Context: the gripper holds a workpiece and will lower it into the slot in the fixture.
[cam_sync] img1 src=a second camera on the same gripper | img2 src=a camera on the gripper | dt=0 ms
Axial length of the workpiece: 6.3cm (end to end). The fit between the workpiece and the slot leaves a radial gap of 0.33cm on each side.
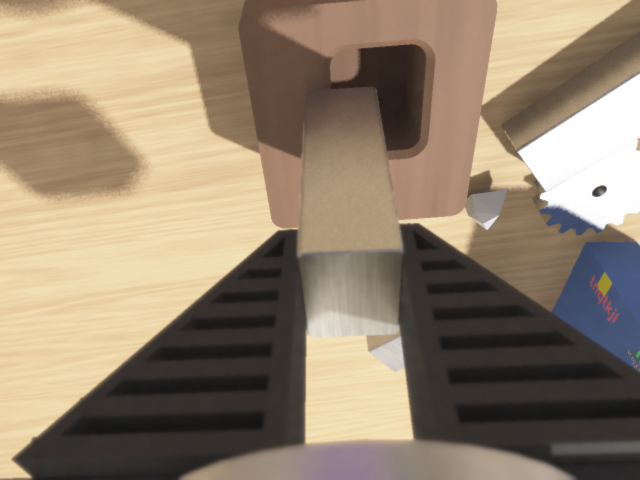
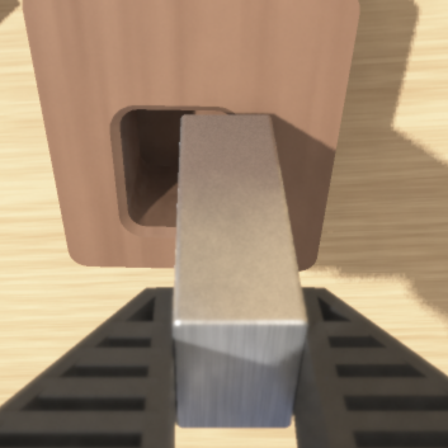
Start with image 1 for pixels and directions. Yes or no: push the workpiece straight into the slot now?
No. Swing the workpiece's back end 2 degrees to the right, pivoting on its leading end. Shift the workpiece 11.4 mm to the right and 3.1 mm toward the viewer. Then guide it straight in.
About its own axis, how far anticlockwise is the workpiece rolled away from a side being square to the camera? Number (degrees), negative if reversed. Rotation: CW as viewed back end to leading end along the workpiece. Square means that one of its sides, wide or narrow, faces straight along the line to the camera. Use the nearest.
-1
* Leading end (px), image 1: (341, 129)
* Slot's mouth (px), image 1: (378, 106)
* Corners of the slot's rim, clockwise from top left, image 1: (329, 53), (429, 45), (420, 152), (335, 158)
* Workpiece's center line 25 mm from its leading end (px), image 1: (344, 181)
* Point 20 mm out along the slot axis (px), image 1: (388, 143)
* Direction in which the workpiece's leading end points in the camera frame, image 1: [0.00, -0.69, 0.72]
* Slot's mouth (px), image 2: (178, 177)
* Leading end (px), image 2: (224, 166)
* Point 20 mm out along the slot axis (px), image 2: (172, 230)
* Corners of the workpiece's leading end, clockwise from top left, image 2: (180, 113), (271, 113), (263, 213), (182, 213)
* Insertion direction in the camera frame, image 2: [0.04, -0.71, 0.70]
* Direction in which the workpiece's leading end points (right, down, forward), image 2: [0.00, -0.69, 0.72]
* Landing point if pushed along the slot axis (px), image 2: (224, 160)
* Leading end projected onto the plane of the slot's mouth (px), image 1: (341, 125)
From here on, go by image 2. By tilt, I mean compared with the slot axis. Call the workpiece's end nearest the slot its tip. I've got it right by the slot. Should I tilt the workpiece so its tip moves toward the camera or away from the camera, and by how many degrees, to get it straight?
Tip toward the camera, 2°
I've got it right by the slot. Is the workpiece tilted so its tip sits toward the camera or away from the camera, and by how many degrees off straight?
Tip away from the camera, 2°
